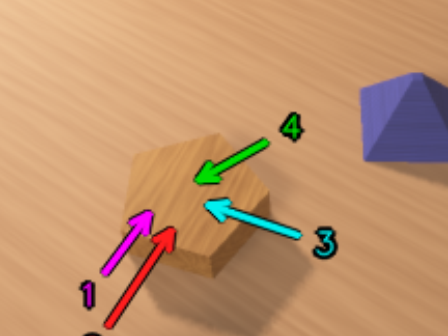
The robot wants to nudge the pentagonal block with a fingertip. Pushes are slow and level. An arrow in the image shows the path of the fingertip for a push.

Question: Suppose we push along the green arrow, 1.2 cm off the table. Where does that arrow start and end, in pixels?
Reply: From (265, 142) to (199, 179)

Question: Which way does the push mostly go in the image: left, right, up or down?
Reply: left

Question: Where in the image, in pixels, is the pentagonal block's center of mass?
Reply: (192, 202)

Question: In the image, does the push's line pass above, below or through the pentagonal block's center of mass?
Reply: Above it

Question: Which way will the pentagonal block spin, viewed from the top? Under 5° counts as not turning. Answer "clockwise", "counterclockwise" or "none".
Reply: counterclockwise
